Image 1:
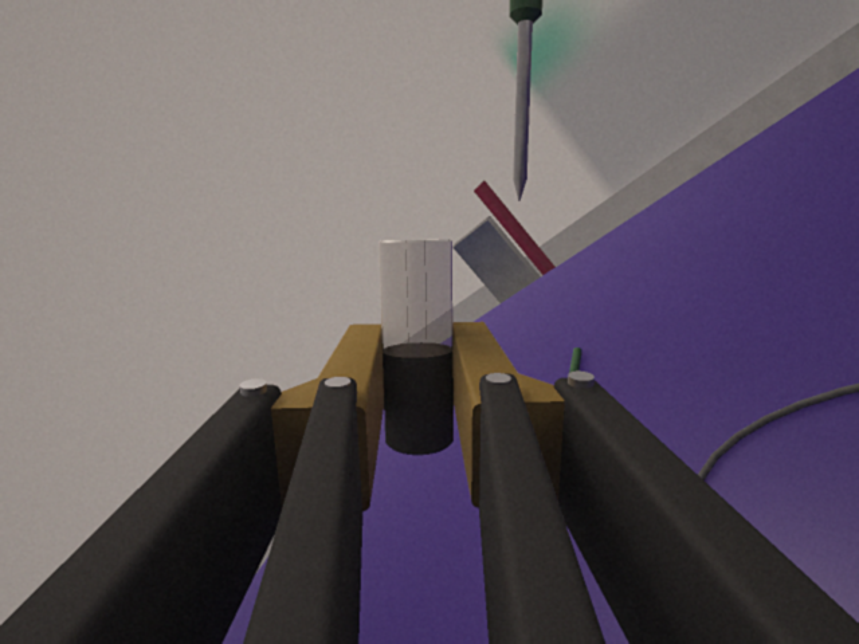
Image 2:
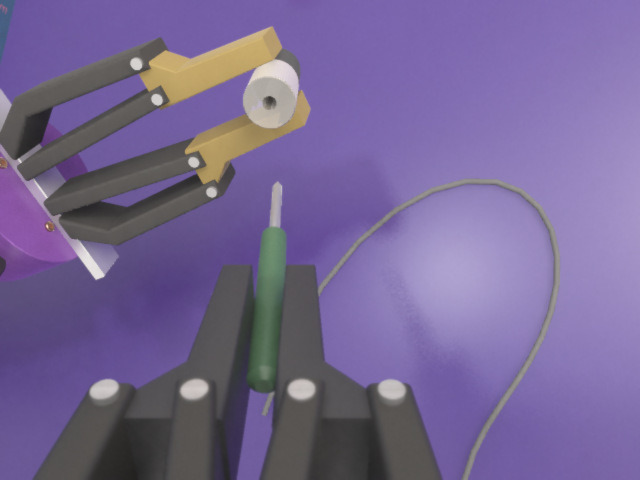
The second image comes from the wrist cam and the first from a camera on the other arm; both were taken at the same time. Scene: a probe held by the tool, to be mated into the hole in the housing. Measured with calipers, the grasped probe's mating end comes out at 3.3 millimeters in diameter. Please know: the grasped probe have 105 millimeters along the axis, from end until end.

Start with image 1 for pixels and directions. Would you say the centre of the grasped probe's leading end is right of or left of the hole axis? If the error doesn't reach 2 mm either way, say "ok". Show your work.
Tip at (519, 200), hole at (415, 240)
Gap along the axis ≈ 8.9 mm
Pushed straight in, it lands at (518, 238)
Its miss has a component of 103.4 px right
Scale that way ≈ 4.01 px/mm
Offset = 103.4 / 4.01 = 25.8 mm
Final answer: Right

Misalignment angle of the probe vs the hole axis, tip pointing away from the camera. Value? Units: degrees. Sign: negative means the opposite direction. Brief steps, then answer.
If it were straight, the probe would be seen about 94° from end-on
It's seen about 96° from end-on
Its rear end leans 96 - 94 = 2° away from the camera, so its tip points toward the camera
Final answer: -2

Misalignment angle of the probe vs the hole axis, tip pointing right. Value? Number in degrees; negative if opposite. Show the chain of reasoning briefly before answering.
Tip at (519, 200)
30 mm back along its center line: (523, 68)
If it were straight, that would be at (520, 67)
The difference has a component of 3.4 px right
At about 4.38 px/mm, that's 3.4 / 4.38 = 0.8 mm
Its rear end leans asin(0.8 / 30) = 2° that way, so its tip points left
Final answer: -2

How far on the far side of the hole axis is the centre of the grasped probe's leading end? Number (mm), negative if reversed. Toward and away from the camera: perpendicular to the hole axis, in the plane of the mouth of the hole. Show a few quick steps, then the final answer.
Image 1: tip at (519, 200), hole at (415, 240)
Image 2: tip at (277, 182), hole at (269, 103)
Let g be the gap along the axis, d the offset away from image 1's camera, and s the offset to the right in image 1
s ≈ 25.8 mm
In image 1 it looks 8.8 mm out along the axis: 1.0 g = 8.8
In image 2 it looks 10.7 mm across the axis (right is positive): 0.8 d + 0.6 s = 10.7
Solving: g = 8.8 mm, d = -6.0 mm
Final answer: -6.0

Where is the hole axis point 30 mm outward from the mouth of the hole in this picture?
(412, 117)

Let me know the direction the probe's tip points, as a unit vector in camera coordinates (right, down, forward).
[-0.01, 0.99, 0.13]

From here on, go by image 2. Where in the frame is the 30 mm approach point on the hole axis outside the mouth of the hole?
(261, 128)

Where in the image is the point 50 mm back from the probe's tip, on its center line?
(273, 251)

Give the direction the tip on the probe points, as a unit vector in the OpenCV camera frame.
[-0.04, -0.49, 0.87]

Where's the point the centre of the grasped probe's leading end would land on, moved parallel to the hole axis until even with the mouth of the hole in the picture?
(279, 172)

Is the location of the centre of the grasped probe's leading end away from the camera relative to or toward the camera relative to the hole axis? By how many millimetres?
Away, 24.9 mm

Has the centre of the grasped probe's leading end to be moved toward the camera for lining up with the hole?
Yes
